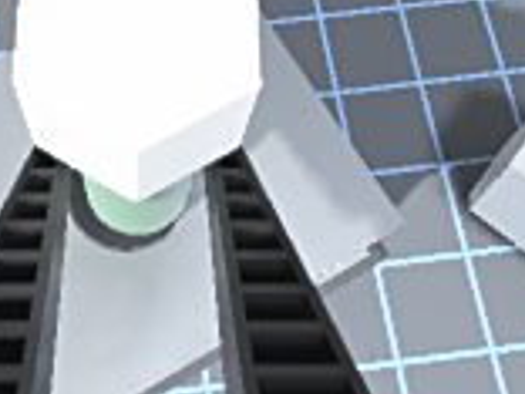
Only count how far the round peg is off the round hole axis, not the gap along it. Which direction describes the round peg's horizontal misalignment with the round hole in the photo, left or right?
Right
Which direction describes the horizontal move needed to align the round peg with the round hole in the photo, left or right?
Left
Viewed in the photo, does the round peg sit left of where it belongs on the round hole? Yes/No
No
